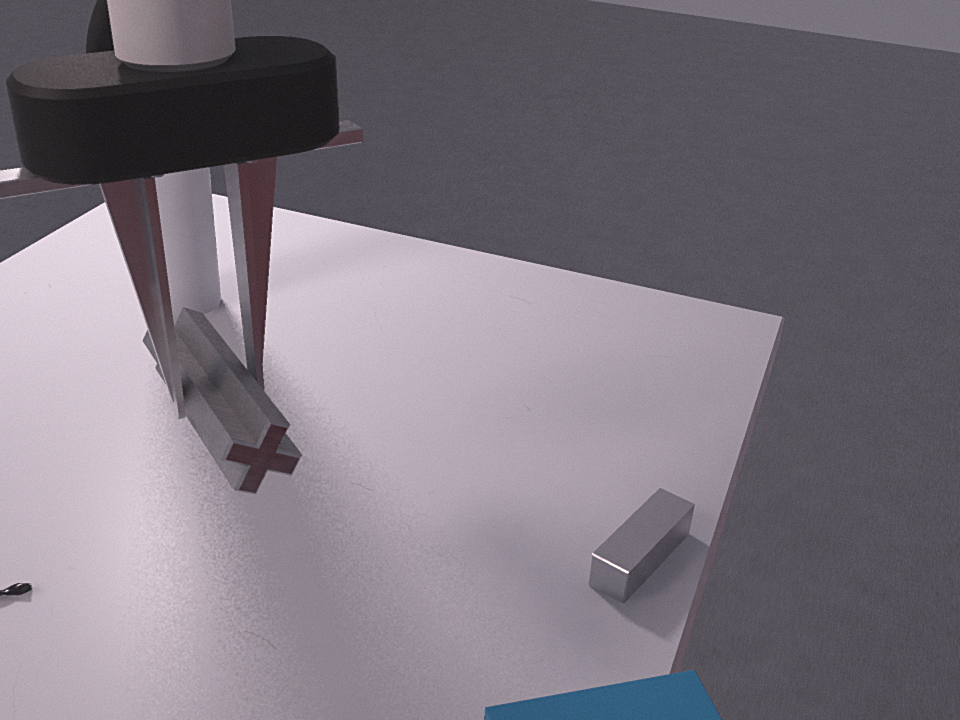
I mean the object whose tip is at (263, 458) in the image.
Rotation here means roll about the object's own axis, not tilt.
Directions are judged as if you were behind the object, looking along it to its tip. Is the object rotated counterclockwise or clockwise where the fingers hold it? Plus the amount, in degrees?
Counterclockwise, 31 deg
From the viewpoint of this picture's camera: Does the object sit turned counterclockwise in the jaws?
No
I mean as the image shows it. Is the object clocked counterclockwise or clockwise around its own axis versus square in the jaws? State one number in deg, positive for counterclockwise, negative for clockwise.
-31
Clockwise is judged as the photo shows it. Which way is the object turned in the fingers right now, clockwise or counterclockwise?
Clockwise
